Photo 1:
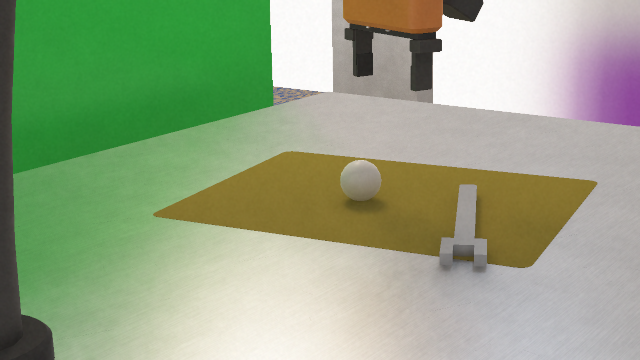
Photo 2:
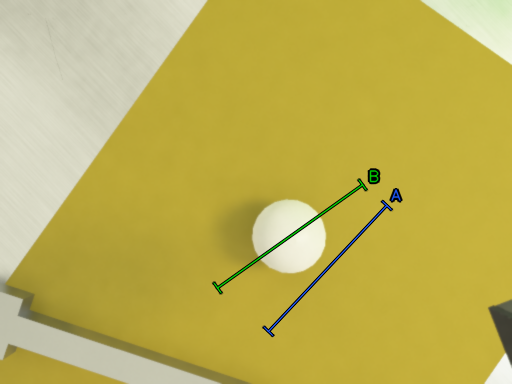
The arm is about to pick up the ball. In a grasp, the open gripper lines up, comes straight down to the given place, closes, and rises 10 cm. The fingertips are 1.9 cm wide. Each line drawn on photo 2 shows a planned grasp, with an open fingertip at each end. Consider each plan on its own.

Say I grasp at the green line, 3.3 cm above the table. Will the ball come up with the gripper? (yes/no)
no

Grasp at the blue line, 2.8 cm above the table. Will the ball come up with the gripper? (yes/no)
no
